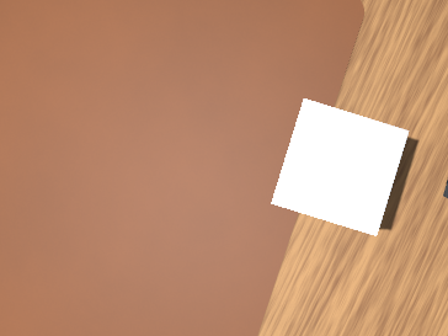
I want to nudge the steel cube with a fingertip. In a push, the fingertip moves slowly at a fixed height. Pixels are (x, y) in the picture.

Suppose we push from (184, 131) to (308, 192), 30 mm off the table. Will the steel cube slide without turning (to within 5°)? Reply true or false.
false
